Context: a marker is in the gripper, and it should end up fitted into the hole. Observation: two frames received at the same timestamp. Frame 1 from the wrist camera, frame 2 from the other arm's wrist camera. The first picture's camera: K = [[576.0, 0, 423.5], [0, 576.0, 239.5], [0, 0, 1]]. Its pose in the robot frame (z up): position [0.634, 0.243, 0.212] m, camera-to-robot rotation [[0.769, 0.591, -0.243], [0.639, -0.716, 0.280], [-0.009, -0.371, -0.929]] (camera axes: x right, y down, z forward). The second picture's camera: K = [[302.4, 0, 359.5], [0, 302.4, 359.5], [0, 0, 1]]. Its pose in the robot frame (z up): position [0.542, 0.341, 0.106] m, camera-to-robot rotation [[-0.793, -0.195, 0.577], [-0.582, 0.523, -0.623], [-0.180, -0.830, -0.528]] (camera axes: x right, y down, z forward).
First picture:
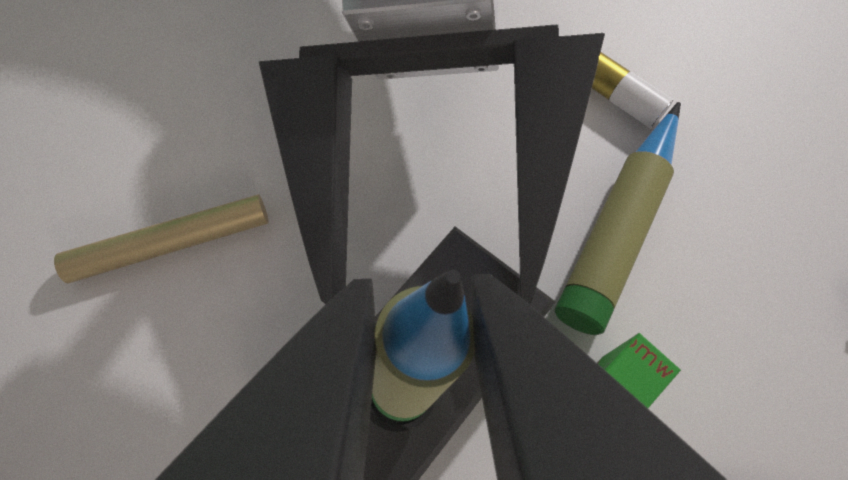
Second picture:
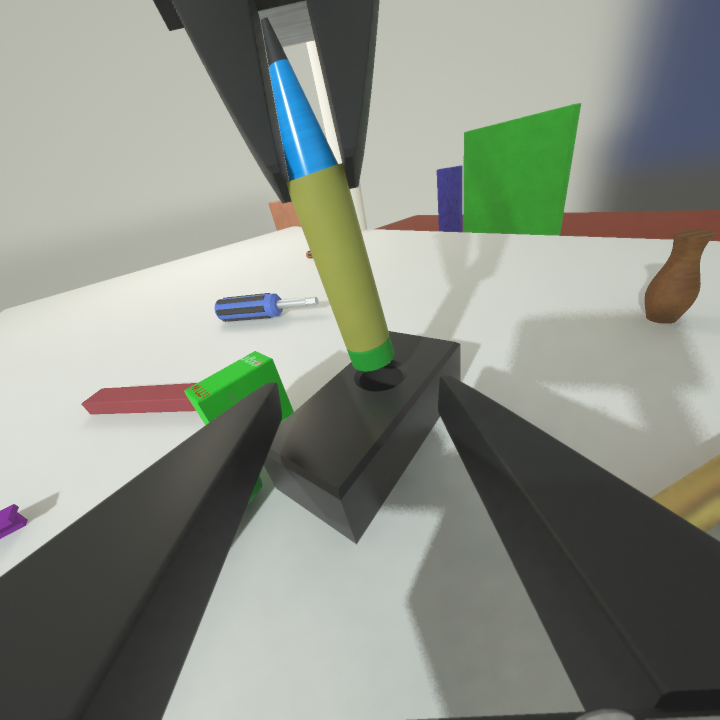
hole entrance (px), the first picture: x=398, y=391
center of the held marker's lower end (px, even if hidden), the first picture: x=402, y=388
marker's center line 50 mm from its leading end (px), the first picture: x=416, y=357
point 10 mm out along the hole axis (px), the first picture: x=396, y=387
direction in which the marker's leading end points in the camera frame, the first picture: [-0.10, 0.37, 0.92]
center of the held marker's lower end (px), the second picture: x=373, y=359
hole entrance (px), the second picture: x=380, y=374
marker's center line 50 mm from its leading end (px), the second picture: x=336, y=243
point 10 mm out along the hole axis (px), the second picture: x=376, y=355
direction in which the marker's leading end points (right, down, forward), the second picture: [0.28, 0.80, 0.52]
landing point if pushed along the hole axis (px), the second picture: x=376, y=374
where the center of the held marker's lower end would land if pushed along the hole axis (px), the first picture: x=403, y=391

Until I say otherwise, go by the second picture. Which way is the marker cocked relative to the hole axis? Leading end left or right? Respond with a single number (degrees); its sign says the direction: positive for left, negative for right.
-6.0

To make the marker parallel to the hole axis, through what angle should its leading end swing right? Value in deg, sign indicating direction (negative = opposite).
-6.0

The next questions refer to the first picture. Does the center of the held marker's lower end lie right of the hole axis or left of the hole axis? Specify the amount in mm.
right, 1.7 mm

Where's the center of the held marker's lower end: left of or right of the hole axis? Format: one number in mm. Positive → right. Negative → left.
1.7
